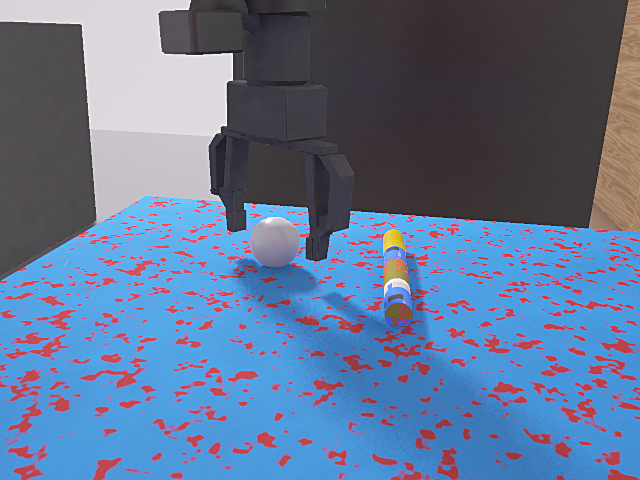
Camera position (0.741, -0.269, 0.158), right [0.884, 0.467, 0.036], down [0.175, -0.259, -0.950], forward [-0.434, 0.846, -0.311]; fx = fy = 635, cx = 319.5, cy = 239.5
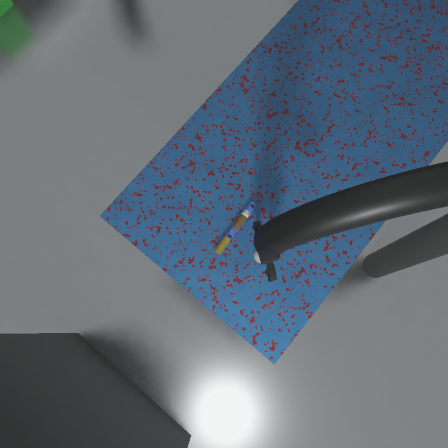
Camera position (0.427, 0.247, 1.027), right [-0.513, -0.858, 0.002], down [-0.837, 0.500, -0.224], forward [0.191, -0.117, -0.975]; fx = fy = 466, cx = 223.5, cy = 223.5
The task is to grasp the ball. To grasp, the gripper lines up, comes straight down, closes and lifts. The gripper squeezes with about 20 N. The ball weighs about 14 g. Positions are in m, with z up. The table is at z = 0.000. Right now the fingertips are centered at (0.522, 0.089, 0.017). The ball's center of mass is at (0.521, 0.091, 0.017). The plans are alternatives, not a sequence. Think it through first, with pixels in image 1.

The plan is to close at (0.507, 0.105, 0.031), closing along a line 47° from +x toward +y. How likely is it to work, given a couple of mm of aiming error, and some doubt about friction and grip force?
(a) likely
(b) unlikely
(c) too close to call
Open fingertips: (219, 219) and (317, 213)
Their height above the table: 0.031 m
Way in: clear.
Between the pads: nothing. They close 0.003 m to the side of it.
Answer: b

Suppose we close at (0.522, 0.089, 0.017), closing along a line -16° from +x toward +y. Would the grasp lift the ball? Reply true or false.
Open fingertips: (240, 231) and (311, 256)
Their height above the table: 0.017 m
Way in: clear.
The fingers overlap it by 0.018 m from their tips.
Width at the pads: 0.035 m
Once gripped, the pads press on it head-on.
Weight: about 14 g
Center of mass: (275, 242), 0.002 m horizontally from the middle of where it's gripped
The pads can hold that.
Answer: true

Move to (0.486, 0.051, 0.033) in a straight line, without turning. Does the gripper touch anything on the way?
Path of the gripper's tip: (274, 243) to (198, 226)
Height above the table: 0.017 m to 0.033 m
Nothing is in the way.
Answer: No.
